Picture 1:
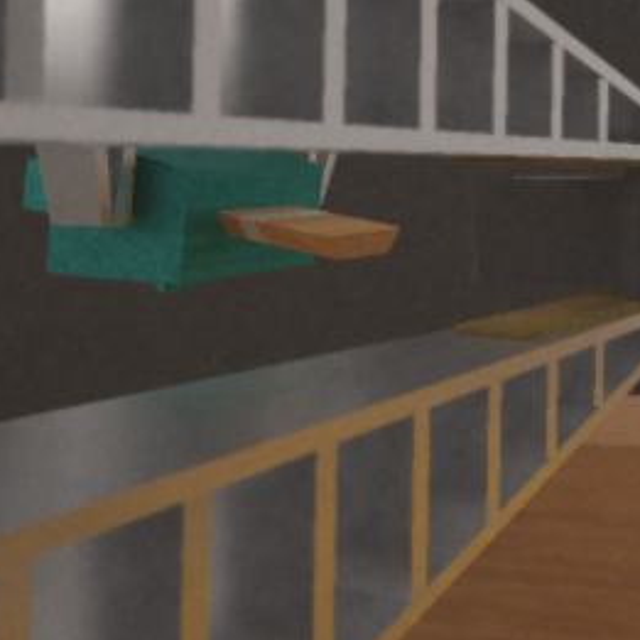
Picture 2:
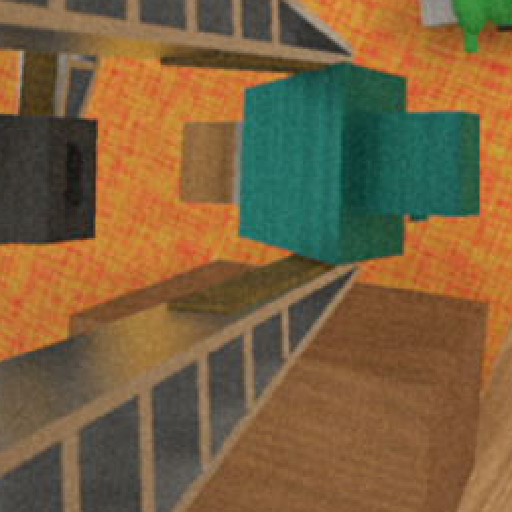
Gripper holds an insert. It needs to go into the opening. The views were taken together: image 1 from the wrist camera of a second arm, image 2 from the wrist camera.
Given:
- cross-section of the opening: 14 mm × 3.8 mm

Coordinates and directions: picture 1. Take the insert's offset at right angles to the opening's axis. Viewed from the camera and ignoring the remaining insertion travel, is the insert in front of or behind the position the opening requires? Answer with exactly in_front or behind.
in_front
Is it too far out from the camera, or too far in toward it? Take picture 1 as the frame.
Too far in toward the camera, 3 mm.
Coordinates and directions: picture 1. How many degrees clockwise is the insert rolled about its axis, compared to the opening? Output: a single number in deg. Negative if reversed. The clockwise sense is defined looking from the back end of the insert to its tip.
1.5
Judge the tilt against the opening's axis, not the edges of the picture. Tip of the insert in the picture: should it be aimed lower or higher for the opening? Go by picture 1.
higher
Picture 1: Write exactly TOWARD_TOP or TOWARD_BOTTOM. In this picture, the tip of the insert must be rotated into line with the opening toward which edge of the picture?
TOWARD_TOP
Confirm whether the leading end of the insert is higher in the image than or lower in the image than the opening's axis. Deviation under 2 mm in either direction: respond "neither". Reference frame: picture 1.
Lower
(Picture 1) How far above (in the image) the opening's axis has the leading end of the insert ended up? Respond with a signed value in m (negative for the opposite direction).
-0.004
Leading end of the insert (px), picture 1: (366, 244)
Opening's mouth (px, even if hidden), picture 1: (522, 223)
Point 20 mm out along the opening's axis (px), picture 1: (393, 218)
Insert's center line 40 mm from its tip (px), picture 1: (144, 195)
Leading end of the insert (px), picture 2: (187, 162)
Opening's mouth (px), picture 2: (73, 179)
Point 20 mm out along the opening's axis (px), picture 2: (165, 179)
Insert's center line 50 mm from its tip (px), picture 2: (445, 163)
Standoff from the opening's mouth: 0.022 m
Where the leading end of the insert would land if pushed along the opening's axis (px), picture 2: (88, 163)
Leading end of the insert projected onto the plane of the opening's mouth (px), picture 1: (510, 250)
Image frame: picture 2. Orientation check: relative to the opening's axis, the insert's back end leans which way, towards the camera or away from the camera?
Towards
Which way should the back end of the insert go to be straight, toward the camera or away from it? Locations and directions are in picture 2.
Away from the camera, by 8.1°.
